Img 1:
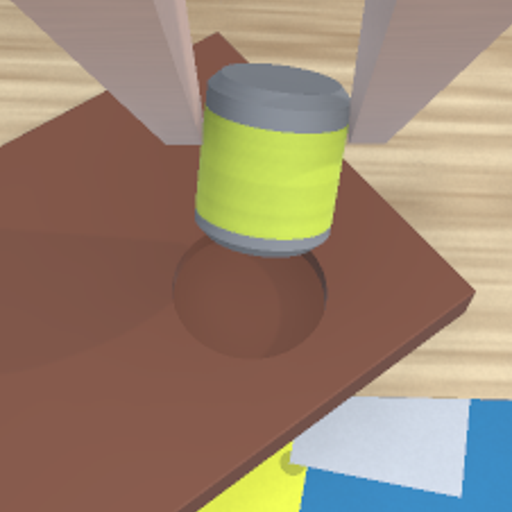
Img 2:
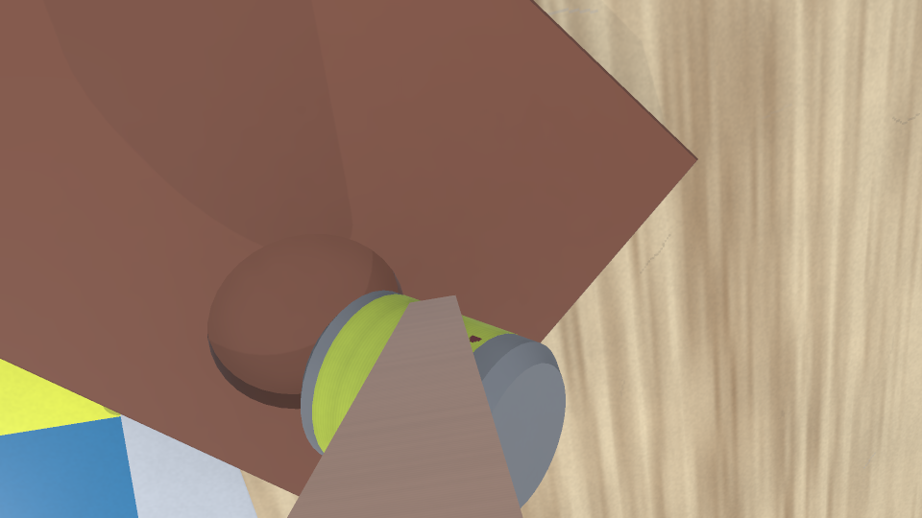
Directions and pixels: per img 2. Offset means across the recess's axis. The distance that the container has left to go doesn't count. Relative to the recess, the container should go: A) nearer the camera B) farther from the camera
A

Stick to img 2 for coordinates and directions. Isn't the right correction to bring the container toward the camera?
Yes

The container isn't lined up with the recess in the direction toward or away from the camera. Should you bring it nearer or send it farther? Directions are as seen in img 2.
Nearer

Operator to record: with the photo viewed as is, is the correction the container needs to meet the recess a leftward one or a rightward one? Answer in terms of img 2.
Leftward

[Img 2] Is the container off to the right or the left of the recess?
It's off to the right.

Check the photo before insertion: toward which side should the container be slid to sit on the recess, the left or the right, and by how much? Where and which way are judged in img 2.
The left, 3.6 mm

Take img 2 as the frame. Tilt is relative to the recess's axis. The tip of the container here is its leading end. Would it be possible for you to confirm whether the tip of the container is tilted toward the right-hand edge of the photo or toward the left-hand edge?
It is tilted toward the left-hand edge.
